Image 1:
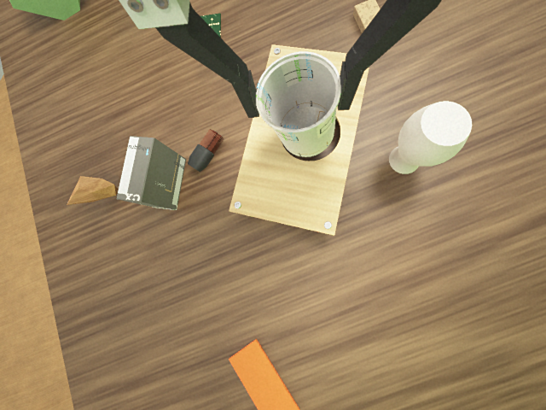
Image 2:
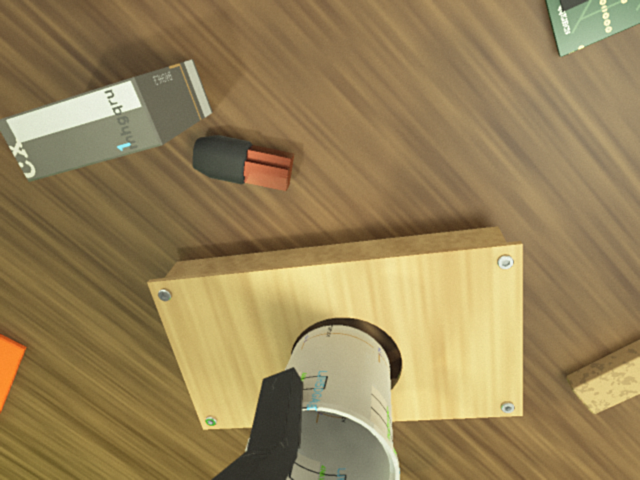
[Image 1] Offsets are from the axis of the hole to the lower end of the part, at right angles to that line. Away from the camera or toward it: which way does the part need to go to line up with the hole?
away

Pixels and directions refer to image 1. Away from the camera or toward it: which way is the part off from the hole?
toward

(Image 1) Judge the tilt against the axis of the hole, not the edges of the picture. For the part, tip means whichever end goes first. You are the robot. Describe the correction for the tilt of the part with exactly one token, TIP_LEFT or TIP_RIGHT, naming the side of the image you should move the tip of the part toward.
TIP_LEFT

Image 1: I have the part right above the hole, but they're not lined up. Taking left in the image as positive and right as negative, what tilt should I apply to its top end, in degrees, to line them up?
-6°

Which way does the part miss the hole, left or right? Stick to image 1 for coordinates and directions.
left

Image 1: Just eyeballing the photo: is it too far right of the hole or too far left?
It's too far left.
